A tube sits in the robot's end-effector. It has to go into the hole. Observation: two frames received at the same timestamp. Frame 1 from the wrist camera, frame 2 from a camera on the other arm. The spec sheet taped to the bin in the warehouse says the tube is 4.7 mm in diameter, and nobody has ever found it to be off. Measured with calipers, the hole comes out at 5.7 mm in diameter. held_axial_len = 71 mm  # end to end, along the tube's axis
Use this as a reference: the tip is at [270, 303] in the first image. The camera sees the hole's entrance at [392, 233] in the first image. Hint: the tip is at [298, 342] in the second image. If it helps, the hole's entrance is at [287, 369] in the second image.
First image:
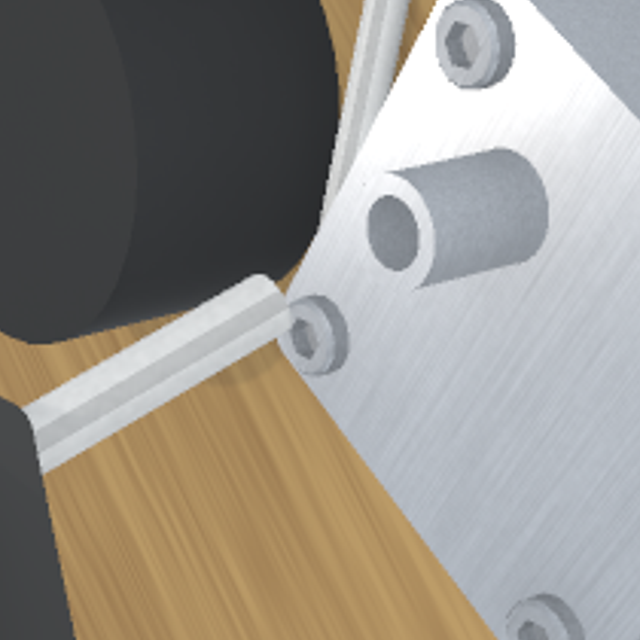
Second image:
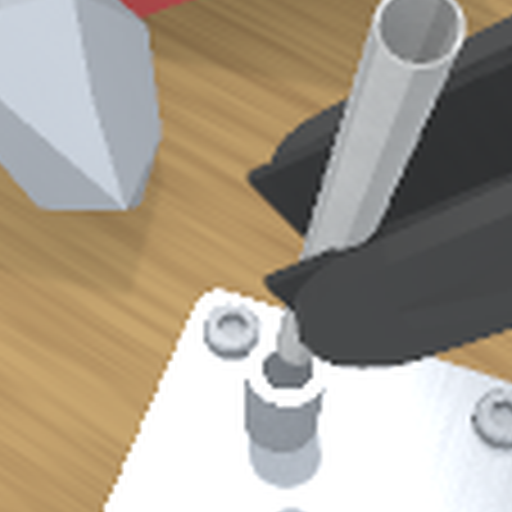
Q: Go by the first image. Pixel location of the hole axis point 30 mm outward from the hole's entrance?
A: [57, 313]
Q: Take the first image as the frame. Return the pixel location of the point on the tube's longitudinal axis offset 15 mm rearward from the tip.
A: [103, 400]
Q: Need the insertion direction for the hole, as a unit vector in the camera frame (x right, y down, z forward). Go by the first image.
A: [0.85, -0.22, 0.48]
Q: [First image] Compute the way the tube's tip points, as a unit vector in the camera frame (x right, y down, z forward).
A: [0.83, -0.47, 0.31]
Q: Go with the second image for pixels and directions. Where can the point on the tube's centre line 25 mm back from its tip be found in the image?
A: [324, 273]
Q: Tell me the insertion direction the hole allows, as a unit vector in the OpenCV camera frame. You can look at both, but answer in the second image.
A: [0.03, 0.48, 0.88]
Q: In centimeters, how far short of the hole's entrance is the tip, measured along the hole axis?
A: 1.1 cm
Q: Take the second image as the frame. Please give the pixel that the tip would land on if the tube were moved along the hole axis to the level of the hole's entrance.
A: [290, 395]
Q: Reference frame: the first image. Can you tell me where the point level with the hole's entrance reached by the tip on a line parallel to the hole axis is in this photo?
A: [387, 273]
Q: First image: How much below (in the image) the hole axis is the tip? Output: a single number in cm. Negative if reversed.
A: 0.3
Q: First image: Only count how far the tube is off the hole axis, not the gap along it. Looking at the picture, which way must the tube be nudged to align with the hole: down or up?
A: Up
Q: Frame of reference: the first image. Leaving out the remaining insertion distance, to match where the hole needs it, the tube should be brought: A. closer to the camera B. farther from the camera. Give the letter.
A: A
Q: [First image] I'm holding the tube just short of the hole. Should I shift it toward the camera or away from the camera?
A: I should shift it toward the camera.
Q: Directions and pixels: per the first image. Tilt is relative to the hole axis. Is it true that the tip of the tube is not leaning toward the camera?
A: No
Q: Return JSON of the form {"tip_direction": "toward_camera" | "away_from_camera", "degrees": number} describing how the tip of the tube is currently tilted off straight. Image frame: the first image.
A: {"tip_direction": "toward_camera", "degrees": 10}
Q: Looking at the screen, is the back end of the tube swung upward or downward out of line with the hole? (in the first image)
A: downward
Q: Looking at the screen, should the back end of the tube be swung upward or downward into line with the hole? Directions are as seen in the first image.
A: upward
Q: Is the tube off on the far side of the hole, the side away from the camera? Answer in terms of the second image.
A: No
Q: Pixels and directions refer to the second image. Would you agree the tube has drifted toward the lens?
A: Yes
